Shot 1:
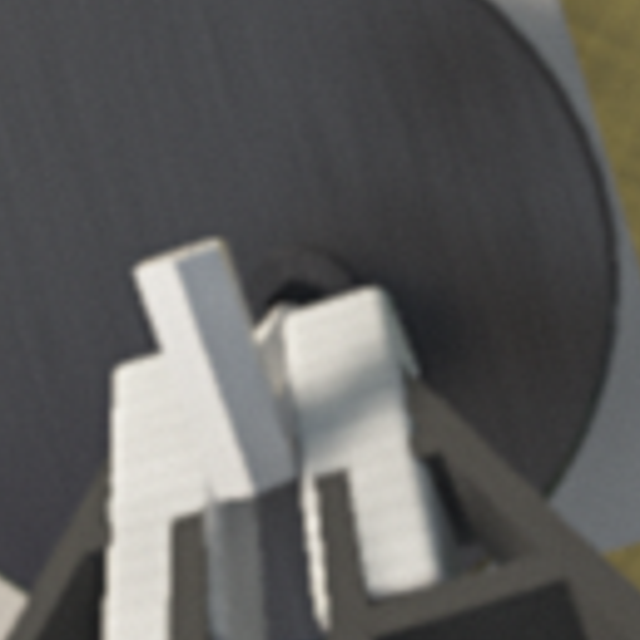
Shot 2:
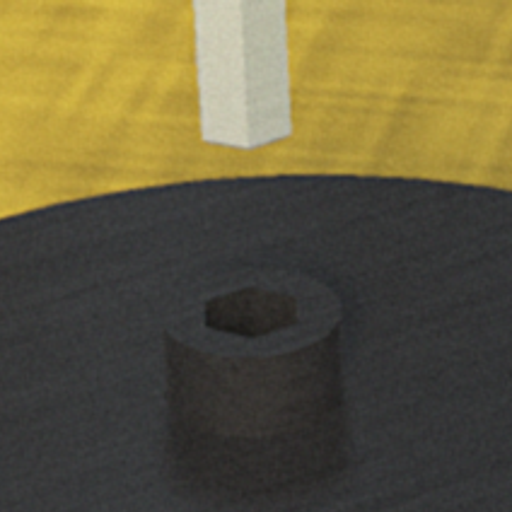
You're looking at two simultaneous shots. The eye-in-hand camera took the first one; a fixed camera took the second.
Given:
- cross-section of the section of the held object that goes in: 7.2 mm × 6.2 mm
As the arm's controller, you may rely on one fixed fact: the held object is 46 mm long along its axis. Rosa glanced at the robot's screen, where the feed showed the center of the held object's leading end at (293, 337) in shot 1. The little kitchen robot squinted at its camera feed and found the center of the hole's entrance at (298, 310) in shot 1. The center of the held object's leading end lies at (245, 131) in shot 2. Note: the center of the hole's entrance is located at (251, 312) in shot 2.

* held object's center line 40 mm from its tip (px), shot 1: (247, 430)
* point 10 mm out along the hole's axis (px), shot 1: (289, 326)
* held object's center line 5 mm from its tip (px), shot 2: (242, 66)
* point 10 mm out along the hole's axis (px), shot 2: (245, 190)
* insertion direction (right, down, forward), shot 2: [0.02, 0.82, 0.57]
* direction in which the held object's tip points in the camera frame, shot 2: [0.03, 0.83, 0.56]
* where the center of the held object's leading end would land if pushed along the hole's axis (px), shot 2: (254, 306)
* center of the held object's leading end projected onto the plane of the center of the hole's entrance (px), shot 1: (306, 314)
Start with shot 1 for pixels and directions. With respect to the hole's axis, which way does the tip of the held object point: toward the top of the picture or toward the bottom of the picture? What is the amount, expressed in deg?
0 degrees
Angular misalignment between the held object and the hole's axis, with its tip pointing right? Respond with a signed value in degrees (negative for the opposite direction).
-1
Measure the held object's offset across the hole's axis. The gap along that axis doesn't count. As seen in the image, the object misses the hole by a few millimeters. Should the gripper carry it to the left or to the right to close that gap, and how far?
To the left, 0.8 mm
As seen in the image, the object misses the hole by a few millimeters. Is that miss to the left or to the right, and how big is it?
To the right, 0.8 mm
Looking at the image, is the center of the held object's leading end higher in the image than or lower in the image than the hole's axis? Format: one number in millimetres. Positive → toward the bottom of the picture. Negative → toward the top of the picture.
+0.4
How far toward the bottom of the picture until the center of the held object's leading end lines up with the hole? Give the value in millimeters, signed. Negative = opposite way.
-0.4
